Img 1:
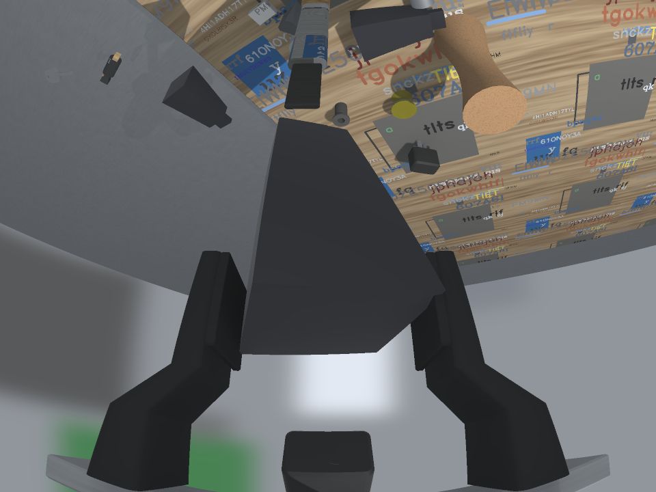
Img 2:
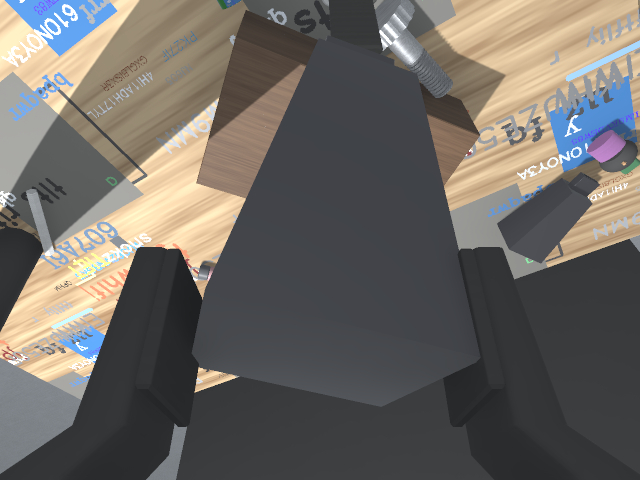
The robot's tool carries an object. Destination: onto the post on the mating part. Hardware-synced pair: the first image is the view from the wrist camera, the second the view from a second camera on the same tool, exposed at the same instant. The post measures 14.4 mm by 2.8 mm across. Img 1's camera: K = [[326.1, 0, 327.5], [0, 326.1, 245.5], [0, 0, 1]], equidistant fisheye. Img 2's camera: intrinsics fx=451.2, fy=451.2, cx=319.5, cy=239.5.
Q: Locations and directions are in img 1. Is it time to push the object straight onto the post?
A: No. Swing the object's rear end 7° to the left and 8° away from the viewer, pivoting on its leading end. Roll it 18° anticlockwise, as seen from its rear end. Move the object 1.4 mm to the left and 3.1 mm toward the viewer. Then guide it straight on.
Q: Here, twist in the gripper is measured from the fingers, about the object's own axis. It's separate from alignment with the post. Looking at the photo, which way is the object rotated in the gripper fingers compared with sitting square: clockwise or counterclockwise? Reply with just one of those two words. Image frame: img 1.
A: clockwise
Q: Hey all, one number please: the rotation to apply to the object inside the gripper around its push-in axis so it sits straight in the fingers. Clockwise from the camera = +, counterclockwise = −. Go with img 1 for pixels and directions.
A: -17°
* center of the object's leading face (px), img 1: [303, 128]
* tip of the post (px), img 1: [301, 107]
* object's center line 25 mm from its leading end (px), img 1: [308, 167]
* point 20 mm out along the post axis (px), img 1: [298, 138]
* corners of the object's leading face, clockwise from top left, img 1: [281, 116], [328, 125], [323, 139], [277, 132]
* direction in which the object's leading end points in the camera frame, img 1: [-0.13, -0.79, 0.60]
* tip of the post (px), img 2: [357, 51]
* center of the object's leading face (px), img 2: [357, 58]
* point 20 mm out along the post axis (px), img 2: [362, 90]
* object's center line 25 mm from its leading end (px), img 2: [347, 124]
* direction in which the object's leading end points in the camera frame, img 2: [0.13, -0.83, 0.54]
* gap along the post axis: 9.9 mm
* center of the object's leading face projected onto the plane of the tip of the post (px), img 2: [354, 39]
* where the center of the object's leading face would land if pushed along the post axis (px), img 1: [304, 113]
